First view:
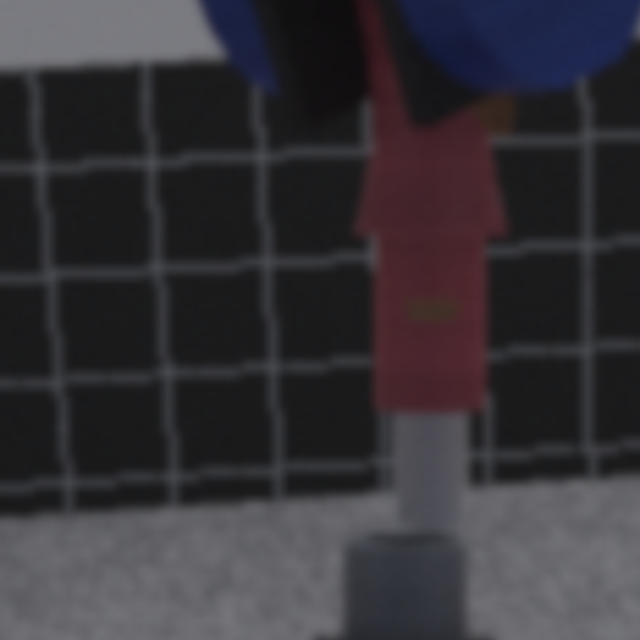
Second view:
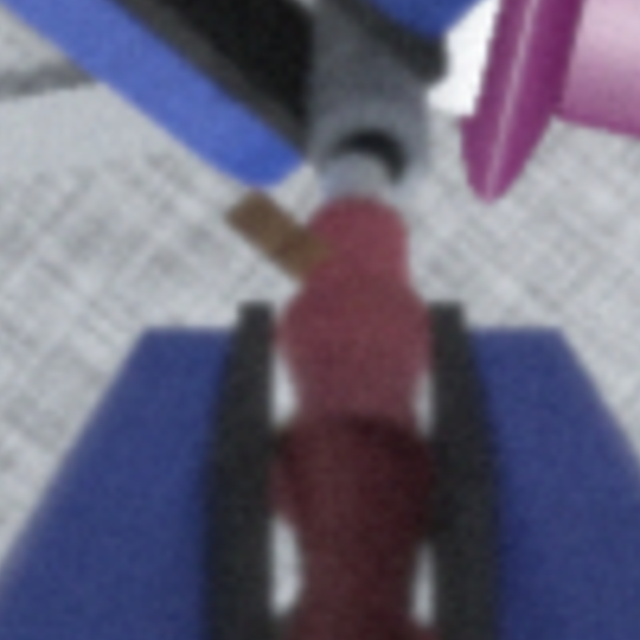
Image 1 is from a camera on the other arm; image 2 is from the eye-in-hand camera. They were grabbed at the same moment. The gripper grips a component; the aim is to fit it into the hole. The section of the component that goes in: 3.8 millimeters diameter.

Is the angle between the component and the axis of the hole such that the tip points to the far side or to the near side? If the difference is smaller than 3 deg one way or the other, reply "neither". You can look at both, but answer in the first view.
neither

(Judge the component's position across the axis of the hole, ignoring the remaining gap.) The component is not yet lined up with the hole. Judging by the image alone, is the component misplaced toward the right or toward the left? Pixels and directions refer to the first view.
Toward the right

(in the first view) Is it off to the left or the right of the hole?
right
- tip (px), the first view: (430, 524)
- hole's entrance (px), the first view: (405, 536)
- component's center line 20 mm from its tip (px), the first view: (430, 160)
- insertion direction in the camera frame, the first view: [0.00, 0.99, 0.13]
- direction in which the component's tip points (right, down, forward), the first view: [0.00, 0.99, 0.13]
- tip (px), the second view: (354, 182)
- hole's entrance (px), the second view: (371, 160)
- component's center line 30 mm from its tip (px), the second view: (356, 497)
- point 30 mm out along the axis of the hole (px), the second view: (376, 471)
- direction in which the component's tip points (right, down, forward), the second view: [0.00, -0.48, 0.88]
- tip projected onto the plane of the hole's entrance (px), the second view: (354, 176)
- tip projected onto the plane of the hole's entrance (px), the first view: (430, 536)
